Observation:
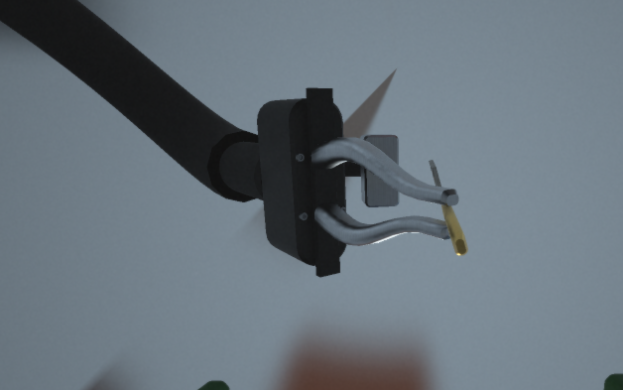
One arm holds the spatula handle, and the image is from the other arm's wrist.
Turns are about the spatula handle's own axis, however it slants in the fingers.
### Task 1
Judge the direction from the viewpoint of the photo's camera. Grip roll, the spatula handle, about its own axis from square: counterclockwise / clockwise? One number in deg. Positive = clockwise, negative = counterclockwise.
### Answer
-16.2
